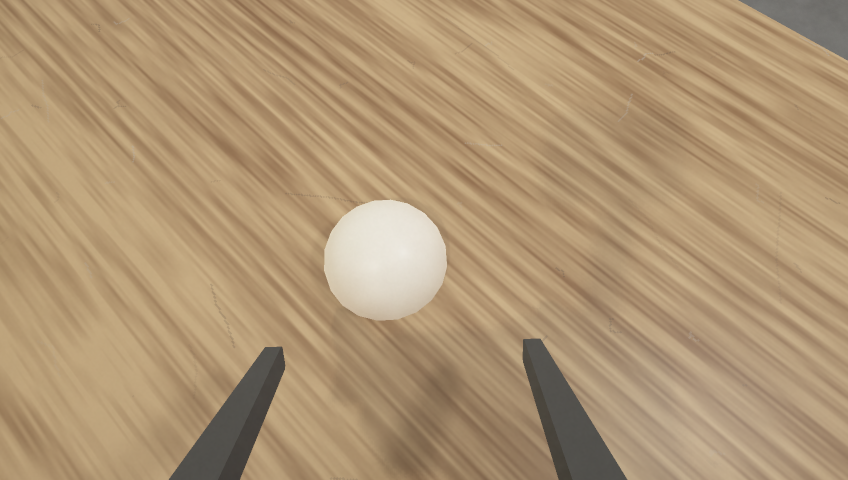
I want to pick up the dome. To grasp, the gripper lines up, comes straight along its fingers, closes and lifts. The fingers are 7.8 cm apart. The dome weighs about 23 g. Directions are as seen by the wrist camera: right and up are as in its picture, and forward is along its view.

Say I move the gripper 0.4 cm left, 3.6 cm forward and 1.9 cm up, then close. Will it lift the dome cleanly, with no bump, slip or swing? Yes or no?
No
